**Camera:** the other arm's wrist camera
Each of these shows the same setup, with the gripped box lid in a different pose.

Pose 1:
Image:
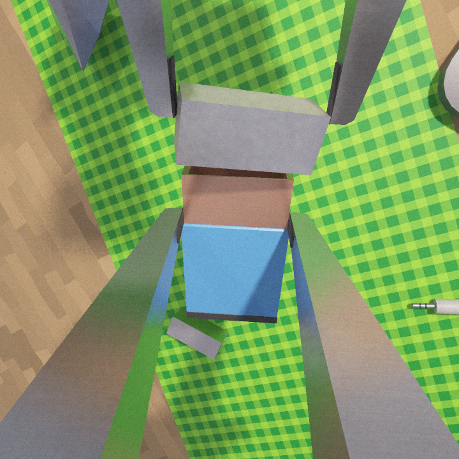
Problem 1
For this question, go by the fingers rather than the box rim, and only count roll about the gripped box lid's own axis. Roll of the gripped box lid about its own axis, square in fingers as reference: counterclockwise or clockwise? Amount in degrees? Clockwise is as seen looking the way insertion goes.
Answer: Counterclockwise, 13 deg
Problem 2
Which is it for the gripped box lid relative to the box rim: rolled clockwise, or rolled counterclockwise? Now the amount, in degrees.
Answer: Counterclockwise, 13 deg

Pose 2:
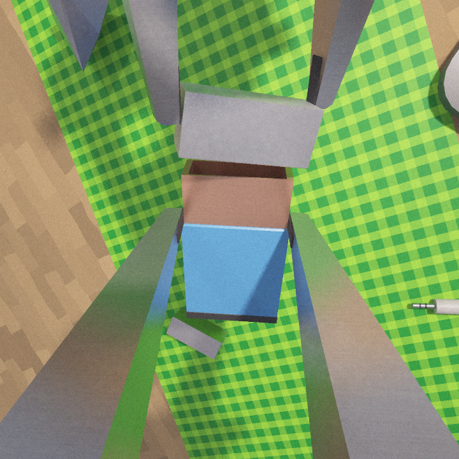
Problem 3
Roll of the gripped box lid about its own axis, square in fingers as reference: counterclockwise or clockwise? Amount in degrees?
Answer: Clockwise, 9 deg
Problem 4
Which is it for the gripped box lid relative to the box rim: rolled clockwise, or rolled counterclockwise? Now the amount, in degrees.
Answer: Counterclockwise, 16 deg

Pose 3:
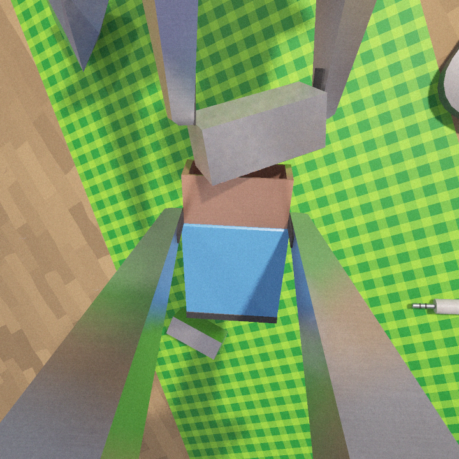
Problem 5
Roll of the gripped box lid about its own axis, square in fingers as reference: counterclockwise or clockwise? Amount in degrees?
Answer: 0 deg
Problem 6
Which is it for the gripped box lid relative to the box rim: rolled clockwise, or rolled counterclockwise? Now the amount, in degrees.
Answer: Counterclockwise, 27 deg

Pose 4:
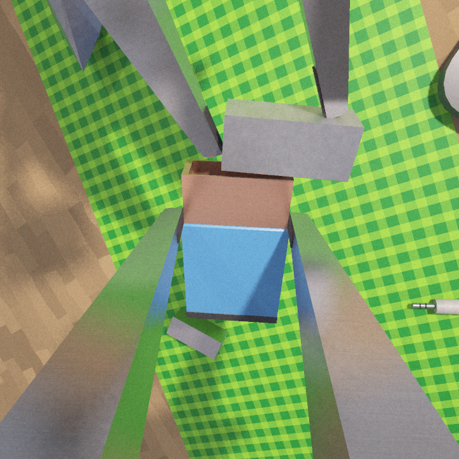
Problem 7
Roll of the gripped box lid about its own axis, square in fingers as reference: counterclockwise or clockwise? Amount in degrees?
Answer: 0 deg
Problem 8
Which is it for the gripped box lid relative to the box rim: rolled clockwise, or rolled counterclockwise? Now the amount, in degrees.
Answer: 0 deg

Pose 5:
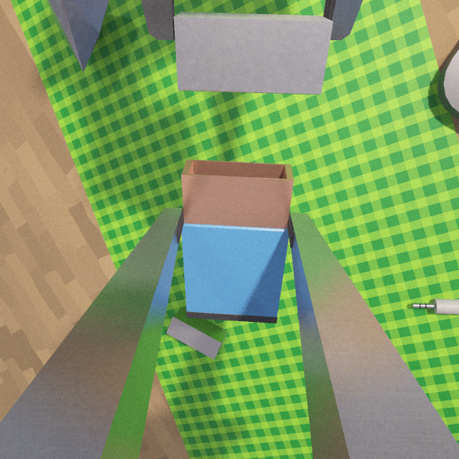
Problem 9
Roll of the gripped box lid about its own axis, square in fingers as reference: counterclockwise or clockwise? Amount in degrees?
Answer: Clockwise, 10 deg
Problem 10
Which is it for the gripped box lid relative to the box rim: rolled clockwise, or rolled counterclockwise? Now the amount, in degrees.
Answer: Counterclockwise, 2 deg

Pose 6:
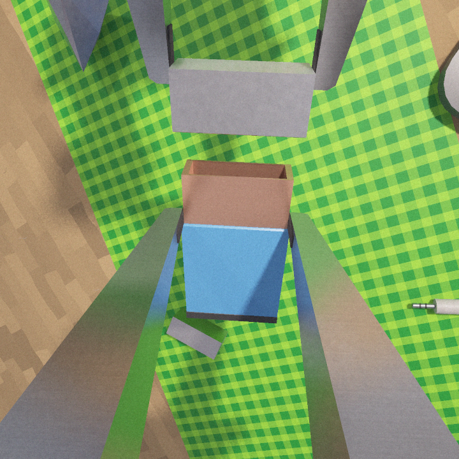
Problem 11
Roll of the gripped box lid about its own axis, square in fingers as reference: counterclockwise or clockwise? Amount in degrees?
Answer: 0 deg
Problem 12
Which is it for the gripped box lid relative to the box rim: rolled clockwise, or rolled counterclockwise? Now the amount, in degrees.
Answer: 0 deg

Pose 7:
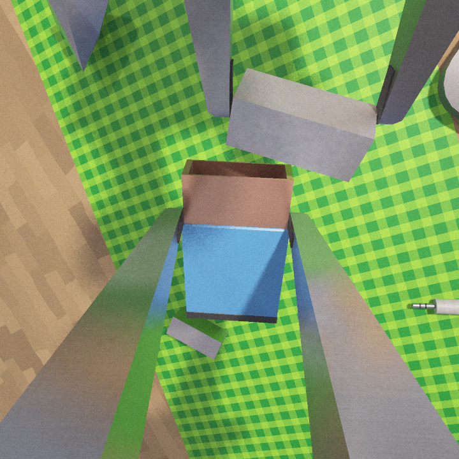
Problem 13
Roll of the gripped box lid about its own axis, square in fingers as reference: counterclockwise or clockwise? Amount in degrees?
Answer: Clockwise, 13 deg
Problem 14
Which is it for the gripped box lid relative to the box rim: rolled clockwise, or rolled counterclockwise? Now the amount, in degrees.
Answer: Clockwise, 11 deg
